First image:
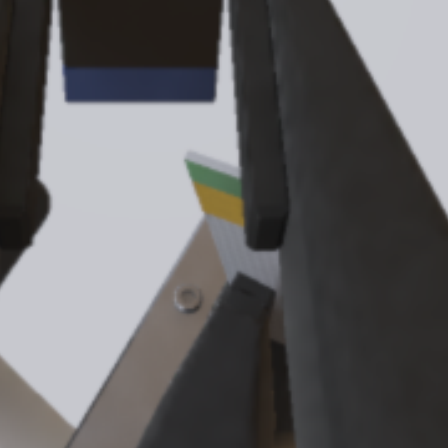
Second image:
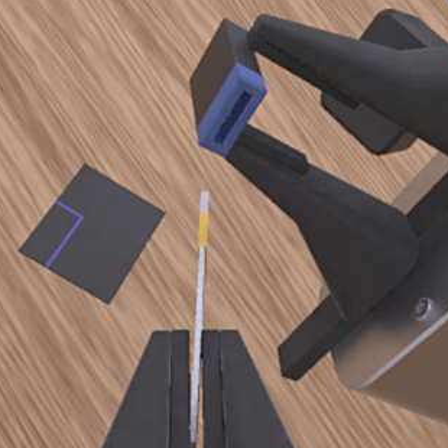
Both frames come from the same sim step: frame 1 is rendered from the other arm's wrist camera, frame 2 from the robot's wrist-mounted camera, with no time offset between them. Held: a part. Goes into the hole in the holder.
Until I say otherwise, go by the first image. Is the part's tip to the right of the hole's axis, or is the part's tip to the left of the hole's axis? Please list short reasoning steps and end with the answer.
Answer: Leading end at (224,167), hole at (140,82)
Gap along the axis ≈ 15.2 mm
Pushed straight in, it lands at (234,68)
Its miss has a component of 93.5 px right
Scale that way ≈ 11.35 px/mm
Offset = 93.5 / 11.35 = 8.2 mm
Answer: right

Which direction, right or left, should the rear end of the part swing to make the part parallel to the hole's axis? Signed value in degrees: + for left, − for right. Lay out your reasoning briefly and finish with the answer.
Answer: Leading end at (224,167)
30 mm back along its center line: (268,310)
If it were straight, that would be at (209,313)
The difference has a component of 59.1 px right
At about 8.43 px/mm, that's 59.1 / 8.43 = 7.0 mm
Its rear end leans asin(7.0 / 30) = 13° that way, so its leading end points left
Answer: +13

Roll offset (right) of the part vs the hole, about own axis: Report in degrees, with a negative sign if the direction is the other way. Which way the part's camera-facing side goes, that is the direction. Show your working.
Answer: Across its leading end, its midline runs from (186,154) to (264,181)
Matched to the hole, that would run from (180,173) to (268,161)
So it's rolled about 30° left
Answer: -30

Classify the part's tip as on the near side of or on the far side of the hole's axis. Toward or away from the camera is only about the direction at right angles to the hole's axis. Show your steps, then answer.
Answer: The first image: leading end at (224,167), hole at (140,82)
The second image: leading end at (204,212), hole at (232,120)
Let g be the gap along the axis, d the offset away from the first image's camera, and s the offset to the right in the first image
s ≈ 8.2 mm
In the first image it looks 8.4 mm out along the axis: 0.63 g - 0.77 d + 0.06 s = 8.4
In the second image it looks -7.0 mm across the axis (right is positive): -0.76 d - 0.64 s = -7.0
Solving: g = 15.4 mm, d = 2.3 mm
Answer: far side
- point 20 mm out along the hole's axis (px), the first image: (139,208)
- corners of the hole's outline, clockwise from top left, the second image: (243,91), (253,96), (221,146), (212,141)
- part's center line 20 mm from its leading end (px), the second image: (199,327)
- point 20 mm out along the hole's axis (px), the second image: (248,192)
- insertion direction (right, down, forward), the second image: [-0.06, -0.73, 0.68]
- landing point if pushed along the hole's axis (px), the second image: (197,158)

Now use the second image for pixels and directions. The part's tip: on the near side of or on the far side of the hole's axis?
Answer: far side

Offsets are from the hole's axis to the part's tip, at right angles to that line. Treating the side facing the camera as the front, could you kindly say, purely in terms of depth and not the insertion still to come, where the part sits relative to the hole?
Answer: Behind it
